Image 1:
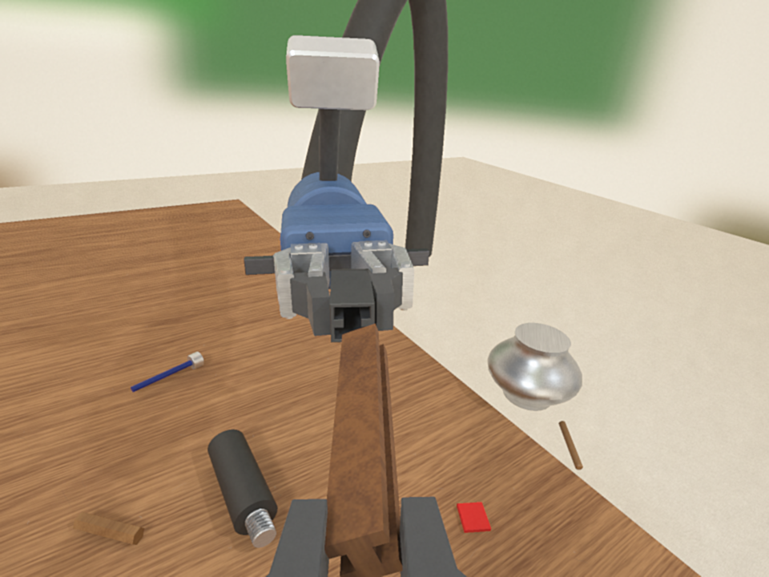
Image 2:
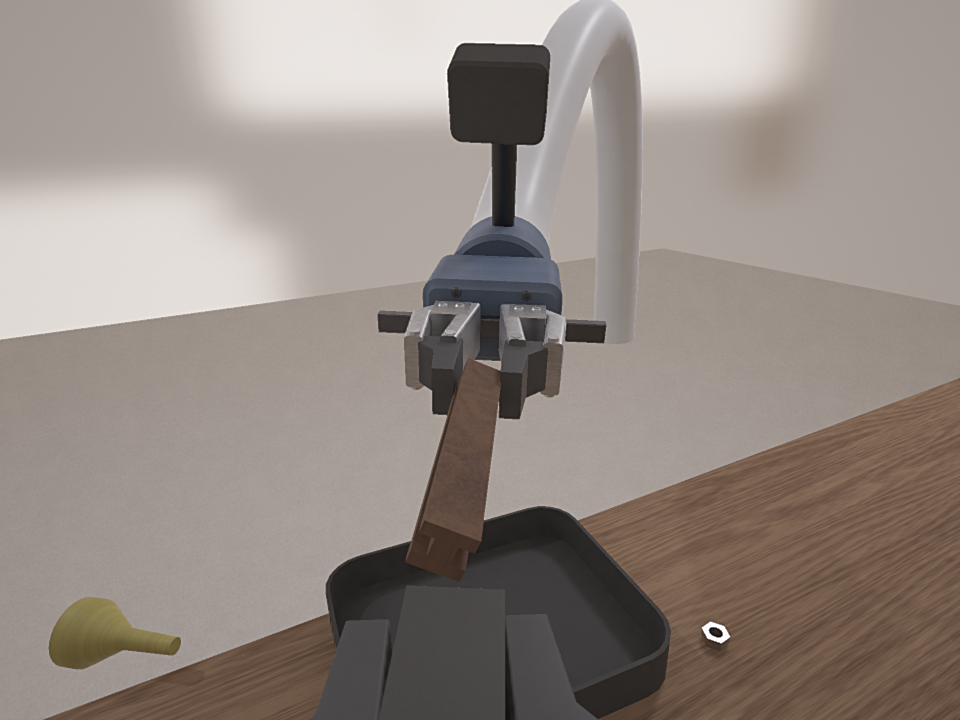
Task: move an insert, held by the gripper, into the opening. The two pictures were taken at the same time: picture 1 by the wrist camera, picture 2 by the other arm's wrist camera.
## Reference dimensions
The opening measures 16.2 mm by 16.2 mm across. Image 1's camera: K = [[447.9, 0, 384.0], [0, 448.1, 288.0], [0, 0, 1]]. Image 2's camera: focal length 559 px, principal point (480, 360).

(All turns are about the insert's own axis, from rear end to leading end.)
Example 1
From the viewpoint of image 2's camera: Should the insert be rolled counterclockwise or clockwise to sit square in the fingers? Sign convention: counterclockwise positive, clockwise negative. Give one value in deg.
21

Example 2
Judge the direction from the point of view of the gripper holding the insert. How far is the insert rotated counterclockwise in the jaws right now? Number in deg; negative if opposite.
21

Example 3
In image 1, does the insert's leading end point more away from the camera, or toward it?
away
